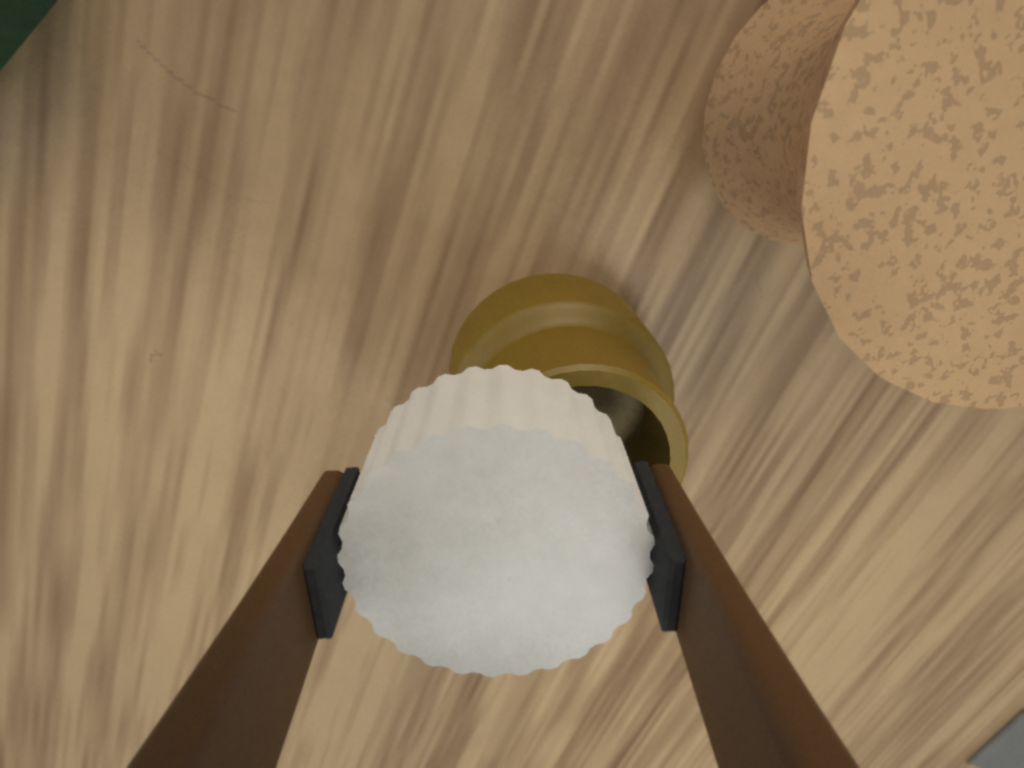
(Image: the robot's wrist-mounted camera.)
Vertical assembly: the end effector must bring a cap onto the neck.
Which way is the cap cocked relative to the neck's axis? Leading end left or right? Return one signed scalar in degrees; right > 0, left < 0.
3
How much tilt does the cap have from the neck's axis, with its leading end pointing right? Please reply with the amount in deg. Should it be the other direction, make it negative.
3
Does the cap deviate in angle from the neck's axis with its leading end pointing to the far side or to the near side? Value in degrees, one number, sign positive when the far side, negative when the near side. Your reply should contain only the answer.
2
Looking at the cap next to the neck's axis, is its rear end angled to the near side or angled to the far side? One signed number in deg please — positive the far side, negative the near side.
-2
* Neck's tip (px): (579, 468)
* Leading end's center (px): (498, 485)
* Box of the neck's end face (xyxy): [471, 370, 685, 552]
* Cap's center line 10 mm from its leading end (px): (497, 522)
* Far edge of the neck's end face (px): (591, 550)
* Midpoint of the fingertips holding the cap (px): (497, 495)
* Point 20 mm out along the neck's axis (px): (603, 547)
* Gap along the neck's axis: 2.5 mm
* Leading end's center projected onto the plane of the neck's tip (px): (497, 477)
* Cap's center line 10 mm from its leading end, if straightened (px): (501, 523)
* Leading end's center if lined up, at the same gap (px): (581, 476)
